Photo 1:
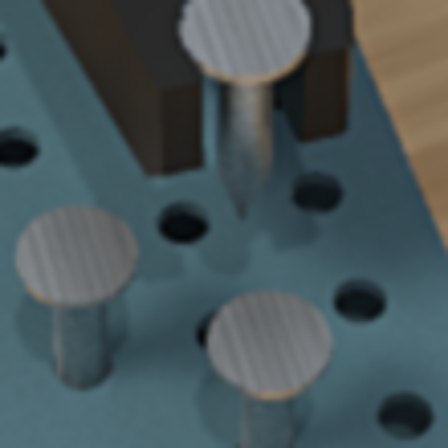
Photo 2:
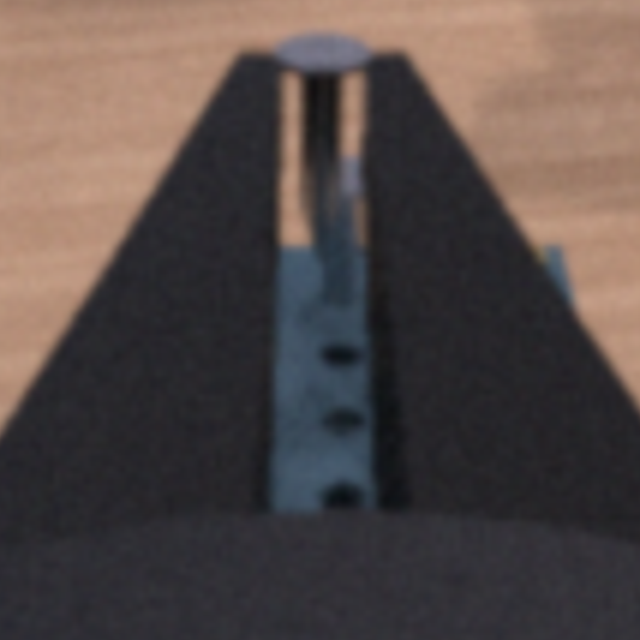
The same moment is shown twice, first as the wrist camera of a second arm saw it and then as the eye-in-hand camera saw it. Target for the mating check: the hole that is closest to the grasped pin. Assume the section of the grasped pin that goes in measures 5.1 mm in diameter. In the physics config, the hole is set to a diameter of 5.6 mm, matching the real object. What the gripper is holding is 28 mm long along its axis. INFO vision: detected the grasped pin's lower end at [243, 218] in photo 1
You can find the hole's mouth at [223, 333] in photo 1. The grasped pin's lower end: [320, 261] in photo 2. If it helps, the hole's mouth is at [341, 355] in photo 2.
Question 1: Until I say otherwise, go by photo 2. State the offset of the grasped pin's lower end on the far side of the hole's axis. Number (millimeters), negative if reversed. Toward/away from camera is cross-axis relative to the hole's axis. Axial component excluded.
-2.3
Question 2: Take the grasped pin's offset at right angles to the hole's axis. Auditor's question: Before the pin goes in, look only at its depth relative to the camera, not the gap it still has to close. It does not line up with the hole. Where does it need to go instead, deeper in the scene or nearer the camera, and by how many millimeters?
Deeper in the scene, 2.3 mm
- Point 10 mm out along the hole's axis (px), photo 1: [224, 274]
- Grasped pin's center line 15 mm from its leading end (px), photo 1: [244, 120]
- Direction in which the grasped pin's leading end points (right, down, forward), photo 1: [-0.04, 0.59, 0.81]
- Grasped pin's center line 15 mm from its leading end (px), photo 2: [321, 152]
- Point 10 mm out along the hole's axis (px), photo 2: [341, 288]
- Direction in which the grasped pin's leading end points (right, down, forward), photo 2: [-0.01, 0.91, 0.42]
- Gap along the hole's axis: 15.2 mm
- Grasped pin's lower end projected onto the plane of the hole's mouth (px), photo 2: [321, 365]
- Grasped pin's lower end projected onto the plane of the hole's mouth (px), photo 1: [241, 309]
